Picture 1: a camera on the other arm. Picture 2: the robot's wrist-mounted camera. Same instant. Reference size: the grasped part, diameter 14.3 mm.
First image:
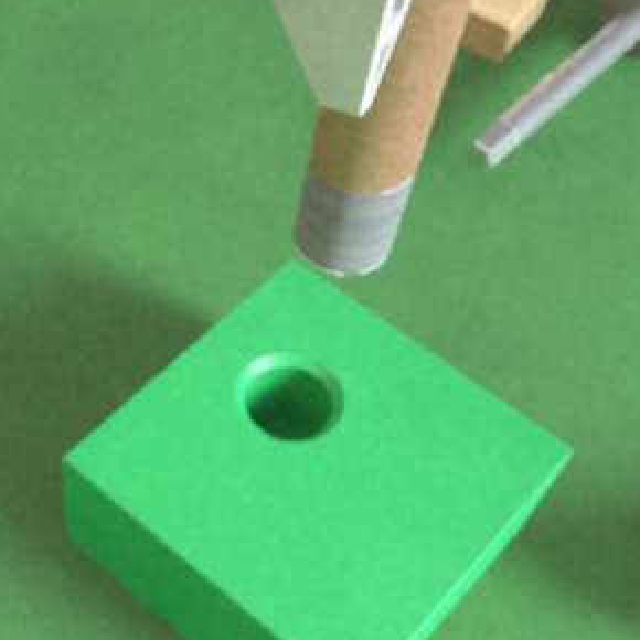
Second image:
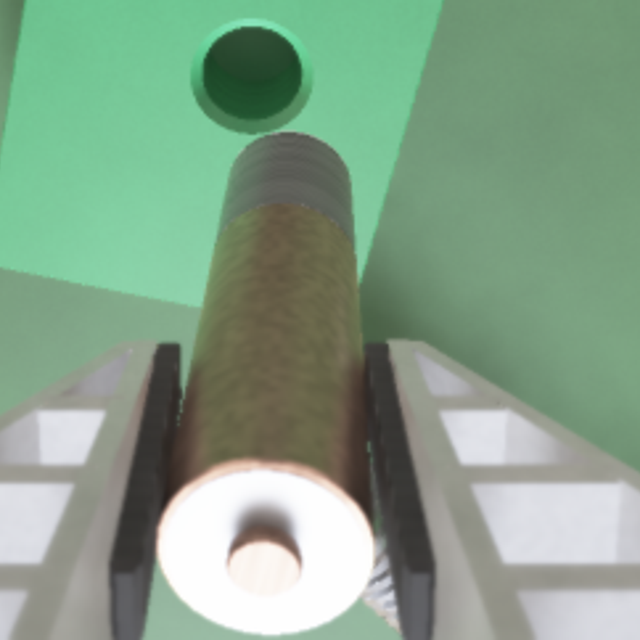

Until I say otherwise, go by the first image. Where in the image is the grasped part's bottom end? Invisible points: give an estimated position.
[341, 237]
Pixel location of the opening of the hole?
[289, 396]
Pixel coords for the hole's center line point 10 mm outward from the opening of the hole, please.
[298, 361]
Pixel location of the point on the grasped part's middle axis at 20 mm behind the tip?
[368, 135]
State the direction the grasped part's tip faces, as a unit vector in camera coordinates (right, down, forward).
[-0.01, 0.48, 0.88]
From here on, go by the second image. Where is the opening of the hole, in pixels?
[251, 77]
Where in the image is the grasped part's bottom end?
[289, 186]
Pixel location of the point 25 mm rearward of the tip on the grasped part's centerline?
[280, 318]
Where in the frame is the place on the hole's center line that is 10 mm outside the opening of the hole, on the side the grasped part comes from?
[250, 103]
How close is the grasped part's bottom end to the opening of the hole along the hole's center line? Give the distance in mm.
35 mm
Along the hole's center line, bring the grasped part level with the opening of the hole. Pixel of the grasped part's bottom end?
[285, 79]
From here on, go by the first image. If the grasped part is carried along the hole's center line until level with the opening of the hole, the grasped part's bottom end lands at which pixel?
[303, 376]
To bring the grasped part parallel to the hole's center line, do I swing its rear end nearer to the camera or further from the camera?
Further
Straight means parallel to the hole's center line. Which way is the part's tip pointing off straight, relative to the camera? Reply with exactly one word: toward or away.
away
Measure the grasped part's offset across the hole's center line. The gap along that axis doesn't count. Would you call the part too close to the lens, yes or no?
No
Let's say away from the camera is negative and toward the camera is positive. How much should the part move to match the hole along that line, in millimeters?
+5 mm
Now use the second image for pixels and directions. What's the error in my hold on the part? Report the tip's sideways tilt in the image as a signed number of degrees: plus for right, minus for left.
3°
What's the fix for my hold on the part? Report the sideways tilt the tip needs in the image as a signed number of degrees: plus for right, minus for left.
-3°
